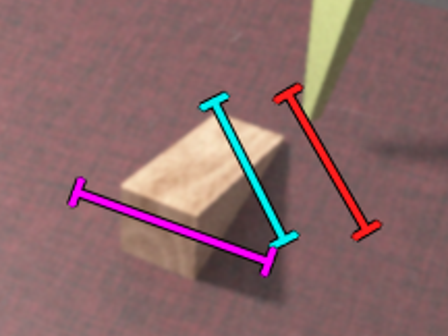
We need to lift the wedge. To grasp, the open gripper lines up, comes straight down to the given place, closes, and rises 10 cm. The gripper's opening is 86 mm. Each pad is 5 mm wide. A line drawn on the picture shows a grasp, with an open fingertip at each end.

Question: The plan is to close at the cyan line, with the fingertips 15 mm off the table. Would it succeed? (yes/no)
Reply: no
